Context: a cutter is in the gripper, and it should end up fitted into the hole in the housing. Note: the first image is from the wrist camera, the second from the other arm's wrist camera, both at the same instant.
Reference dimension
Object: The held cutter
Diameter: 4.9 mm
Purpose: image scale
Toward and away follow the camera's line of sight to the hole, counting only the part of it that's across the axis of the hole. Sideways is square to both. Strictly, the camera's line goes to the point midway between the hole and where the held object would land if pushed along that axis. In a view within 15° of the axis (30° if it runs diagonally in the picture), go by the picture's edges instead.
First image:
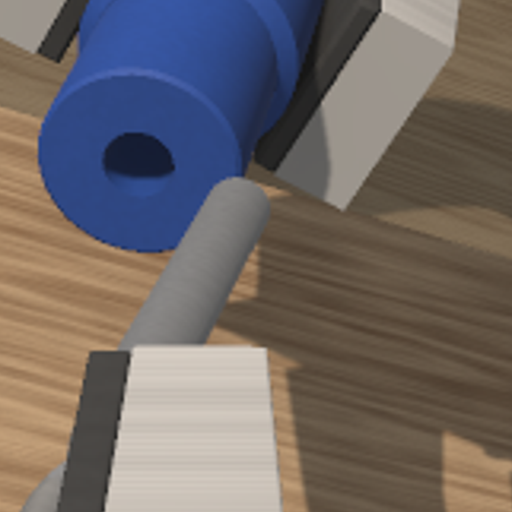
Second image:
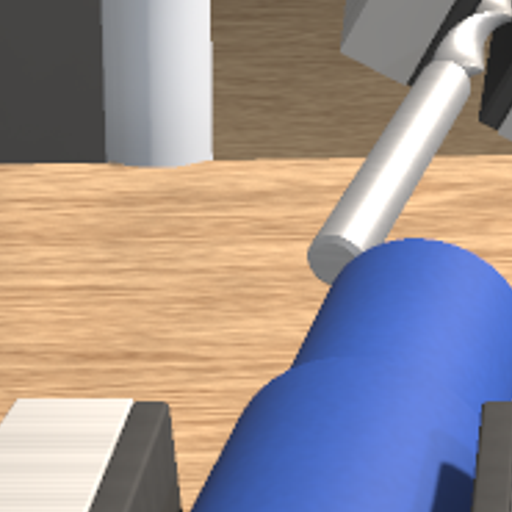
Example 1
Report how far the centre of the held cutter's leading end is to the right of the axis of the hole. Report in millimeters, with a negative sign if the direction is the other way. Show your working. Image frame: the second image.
Leading end at (334, 264), hole at (426, 328)
Gap along the axis ≈ 3.6 mm
Pushed straight in, it lands at (323, 285)
Its miss has a component of 111.3 px to the left
Scale that way ≈ 13.04 px/mm
Offset = 111.3 / 13.04 = 8.5 mm
=> -8.5

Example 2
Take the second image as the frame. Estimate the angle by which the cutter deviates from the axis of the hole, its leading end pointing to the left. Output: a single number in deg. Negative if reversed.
3

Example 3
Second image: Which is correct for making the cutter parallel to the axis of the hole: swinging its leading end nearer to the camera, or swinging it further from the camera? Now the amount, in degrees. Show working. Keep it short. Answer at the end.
Leading end at (334, 264)
50 mm back along its center line: (491, 9)
If it were straight, that would be at (450, 38)
The difference has a component of 44.6 px nearer to the camera
At about 9.19 px/mm, that's 44.6 / 9.19 = 4.9 mm
Its back end leans asin(4.9 / 50) = 6° that way, so its leading end points further from the camera
=> nearer, 6°
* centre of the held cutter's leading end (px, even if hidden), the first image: (239, 205)
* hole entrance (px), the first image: (138, 164)
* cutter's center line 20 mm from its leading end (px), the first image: (180, 313)
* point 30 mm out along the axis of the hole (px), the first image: (45, 368)
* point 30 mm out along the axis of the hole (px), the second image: (490, 167)
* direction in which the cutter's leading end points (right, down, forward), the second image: [-0.20, 0.52, -0.83]
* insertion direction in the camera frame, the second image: [-0.11, 0.46, -0.88]
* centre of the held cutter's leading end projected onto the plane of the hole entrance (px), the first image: (247, 183)
